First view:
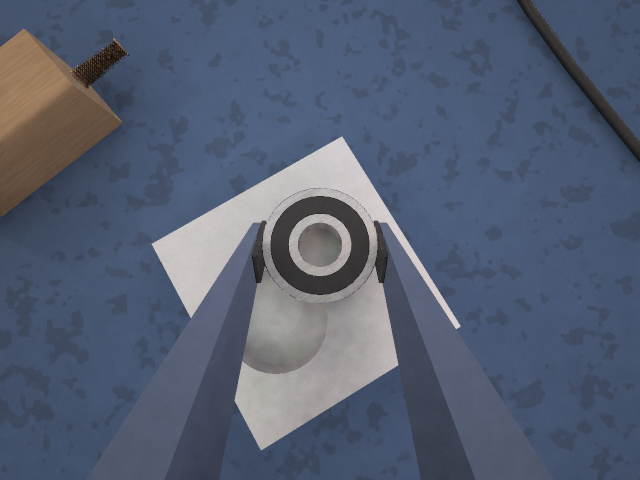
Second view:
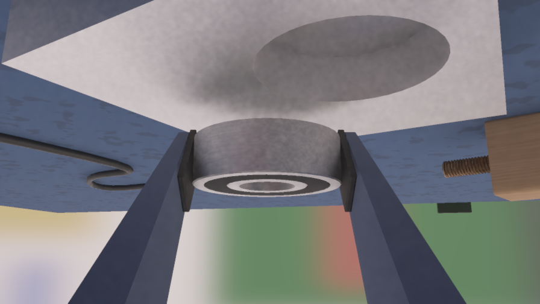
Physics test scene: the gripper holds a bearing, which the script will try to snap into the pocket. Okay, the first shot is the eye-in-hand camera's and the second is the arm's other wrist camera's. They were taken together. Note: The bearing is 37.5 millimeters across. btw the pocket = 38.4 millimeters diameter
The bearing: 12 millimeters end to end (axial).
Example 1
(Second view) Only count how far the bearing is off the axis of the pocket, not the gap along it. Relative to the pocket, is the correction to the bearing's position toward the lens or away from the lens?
Toward the lens
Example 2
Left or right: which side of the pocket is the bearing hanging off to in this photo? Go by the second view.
left
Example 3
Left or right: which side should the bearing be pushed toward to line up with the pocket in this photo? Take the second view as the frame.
right
